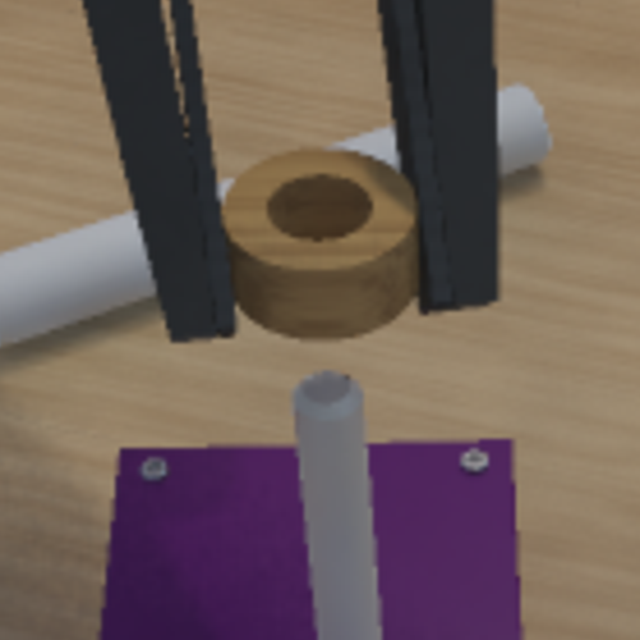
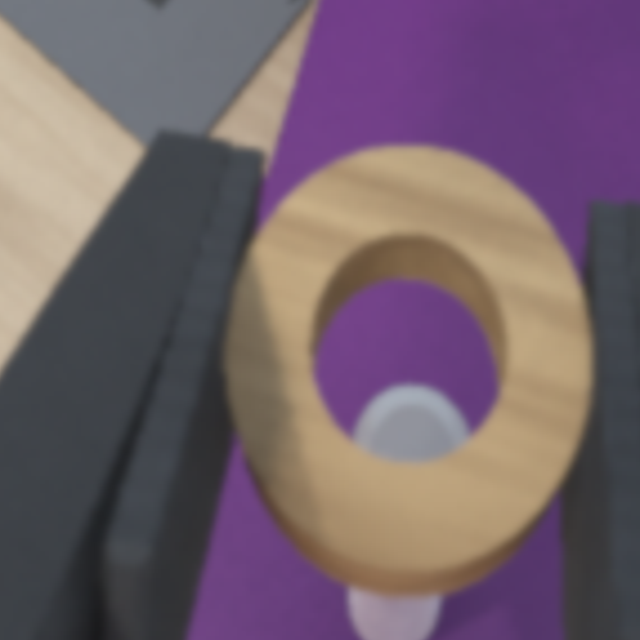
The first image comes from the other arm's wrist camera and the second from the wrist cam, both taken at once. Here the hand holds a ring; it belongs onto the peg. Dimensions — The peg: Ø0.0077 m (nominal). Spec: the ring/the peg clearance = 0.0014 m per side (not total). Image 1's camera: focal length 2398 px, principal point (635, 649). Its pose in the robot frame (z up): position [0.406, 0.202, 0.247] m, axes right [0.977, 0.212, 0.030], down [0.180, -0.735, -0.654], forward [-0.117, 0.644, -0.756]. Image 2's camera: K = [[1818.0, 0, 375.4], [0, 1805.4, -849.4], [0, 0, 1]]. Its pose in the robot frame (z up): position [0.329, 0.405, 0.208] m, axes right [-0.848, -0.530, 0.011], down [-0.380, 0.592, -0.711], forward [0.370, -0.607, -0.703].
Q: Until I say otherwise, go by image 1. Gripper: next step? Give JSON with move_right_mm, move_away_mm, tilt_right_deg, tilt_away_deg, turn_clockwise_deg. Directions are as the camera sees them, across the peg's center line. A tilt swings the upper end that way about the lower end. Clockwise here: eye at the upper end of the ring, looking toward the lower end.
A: {"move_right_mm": -0.9, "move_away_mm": 0.5, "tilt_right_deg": 0, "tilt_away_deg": 0, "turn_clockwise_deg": 0}
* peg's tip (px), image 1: (326, 387)
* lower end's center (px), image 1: (325, 280)
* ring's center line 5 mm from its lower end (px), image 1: (322, 242)
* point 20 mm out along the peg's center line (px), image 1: (313, 243)
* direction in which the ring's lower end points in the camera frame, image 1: [-0.04, 0.65, 0.76]
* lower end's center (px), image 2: (405, 384)
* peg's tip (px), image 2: (412, 453)
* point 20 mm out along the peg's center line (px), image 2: (421, 380)
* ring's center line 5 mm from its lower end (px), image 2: (407, 363)
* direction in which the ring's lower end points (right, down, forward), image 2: [-0.01, 0.71, 0.70]
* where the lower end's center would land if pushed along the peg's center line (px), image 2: (399, 440)
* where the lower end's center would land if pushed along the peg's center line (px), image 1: (335, 389)
